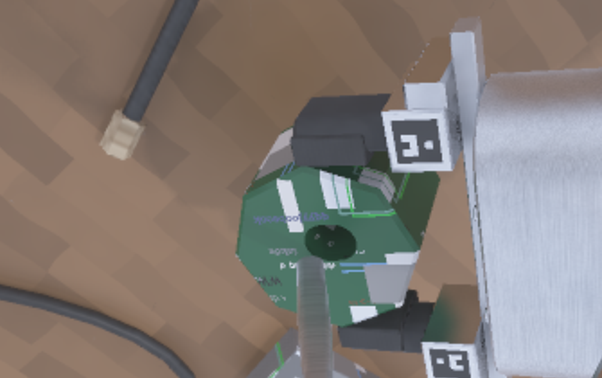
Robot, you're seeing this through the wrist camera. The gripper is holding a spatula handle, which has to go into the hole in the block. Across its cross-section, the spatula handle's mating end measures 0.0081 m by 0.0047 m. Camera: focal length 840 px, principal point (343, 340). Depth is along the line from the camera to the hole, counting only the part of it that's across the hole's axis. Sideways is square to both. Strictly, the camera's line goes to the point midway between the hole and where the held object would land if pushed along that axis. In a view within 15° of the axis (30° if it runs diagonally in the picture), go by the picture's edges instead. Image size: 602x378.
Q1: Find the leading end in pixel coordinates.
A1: (309, 260)
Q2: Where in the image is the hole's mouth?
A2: (330, 243)
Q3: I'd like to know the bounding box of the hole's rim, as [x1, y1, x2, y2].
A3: [304, 224, 356, 260]
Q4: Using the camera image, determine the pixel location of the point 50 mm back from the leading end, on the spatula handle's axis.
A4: (314, 325)
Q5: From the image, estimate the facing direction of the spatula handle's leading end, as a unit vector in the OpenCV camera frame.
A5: [-0.06, -0.40, 0.91]
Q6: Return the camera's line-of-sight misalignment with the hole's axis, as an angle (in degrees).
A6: 38 degrees
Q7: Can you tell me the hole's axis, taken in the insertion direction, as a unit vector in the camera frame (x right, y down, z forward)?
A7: [0.23, -0.65, 0.72]
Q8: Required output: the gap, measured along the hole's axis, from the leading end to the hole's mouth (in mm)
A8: 1.8 mm
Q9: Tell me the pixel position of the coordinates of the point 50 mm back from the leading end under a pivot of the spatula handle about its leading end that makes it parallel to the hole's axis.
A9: (258, 374)
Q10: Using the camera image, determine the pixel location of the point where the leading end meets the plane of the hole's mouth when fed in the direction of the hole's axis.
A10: (311, 257)
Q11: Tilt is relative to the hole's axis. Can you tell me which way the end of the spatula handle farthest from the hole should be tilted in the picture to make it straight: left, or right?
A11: Left
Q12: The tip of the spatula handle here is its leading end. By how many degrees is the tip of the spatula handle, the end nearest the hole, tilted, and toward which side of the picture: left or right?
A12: 9° to the left
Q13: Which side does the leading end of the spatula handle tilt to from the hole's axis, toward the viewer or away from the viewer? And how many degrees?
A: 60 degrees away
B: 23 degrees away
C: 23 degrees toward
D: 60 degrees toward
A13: B
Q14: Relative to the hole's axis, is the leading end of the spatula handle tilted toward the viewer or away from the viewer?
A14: Away
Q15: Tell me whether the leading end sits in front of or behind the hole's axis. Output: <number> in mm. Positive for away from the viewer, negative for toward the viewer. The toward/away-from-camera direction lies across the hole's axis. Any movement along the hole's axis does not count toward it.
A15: 7.7
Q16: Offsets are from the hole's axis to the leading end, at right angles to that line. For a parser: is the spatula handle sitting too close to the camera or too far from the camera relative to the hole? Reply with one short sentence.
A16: It is too far from the camera.
